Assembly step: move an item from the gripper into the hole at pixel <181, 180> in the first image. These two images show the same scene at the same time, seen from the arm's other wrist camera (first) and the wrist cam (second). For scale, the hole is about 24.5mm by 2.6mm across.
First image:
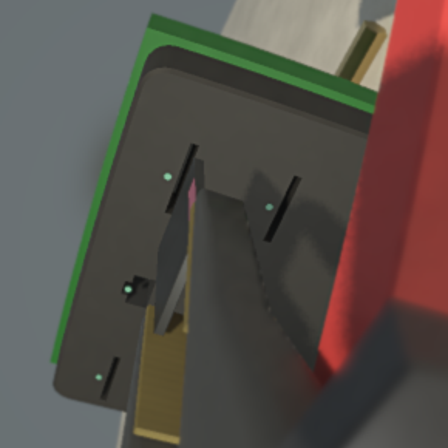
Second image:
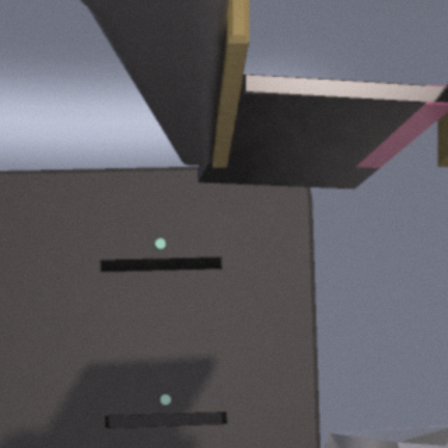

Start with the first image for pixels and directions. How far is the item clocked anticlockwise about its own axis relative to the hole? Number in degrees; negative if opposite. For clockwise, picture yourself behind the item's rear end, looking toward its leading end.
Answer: -2

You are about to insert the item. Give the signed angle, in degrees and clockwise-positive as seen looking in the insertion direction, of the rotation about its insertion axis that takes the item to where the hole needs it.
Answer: -2°

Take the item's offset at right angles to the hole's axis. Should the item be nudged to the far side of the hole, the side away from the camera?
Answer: Yes

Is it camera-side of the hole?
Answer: Yes.

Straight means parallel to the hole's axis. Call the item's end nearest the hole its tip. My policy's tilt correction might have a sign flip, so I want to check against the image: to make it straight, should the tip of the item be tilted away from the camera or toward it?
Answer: The tip should be tilted toward the camera.

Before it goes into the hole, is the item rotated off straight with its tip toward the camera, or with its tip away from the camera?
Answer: It's rotated with its tip away from the camera.

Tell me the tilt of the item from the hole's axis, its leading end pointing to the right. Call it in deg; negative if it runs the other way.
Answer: -1
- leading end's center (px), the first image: [179, 205]
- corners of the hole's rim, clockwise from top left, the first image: [190, 142], [199, 145], [172, 215], [164, 212]
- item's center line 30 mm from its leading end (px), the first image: [178, 279]
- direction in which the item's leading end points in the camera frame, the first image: [-0.11, -0.51, 0.85]
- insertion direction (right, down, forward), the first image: [-0.07, -0.59, 0.80]
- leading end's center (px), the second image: [276, 179]
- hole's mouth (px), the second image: [161, 264]
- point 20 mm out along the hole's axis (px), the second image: [161, 241]
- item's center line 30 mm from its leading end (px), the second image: [345, 96]
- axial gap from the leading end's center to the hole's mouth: 40.7 mm
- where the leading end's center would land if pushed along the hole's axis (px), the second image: [245, 241]
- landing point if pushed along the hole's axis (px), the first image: [186, 124]
